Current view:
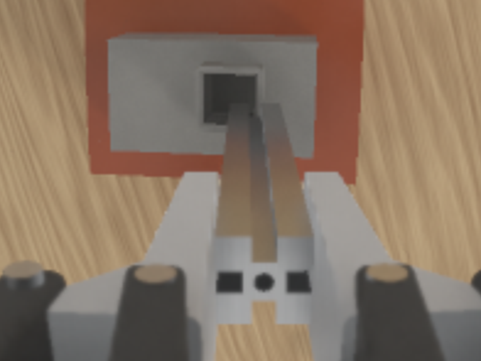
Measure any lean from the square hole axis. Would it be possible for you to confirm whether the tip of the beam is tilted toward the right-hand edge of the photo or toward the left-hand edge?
It is tilted toward the left-hand edge.

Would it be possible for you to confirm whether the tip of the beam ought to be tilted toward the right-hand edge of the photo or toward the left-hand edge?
It ought to be tilted toward the right-hand edge.

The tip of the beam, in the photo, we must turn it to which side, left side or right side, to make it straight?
right

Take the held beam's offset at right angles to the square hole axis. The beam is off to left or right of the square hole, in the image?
Right

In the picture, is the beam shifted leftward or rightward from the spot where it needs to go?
It's shifted rightward.

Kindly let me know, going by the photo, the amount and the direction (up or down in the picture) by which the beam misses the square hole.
Down, 7.5 mm

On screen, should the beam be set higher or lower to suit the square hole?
higher

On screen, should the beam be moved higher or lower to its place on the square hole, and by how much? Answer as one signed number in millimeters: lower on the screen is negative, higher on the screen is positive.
+7.5 mm
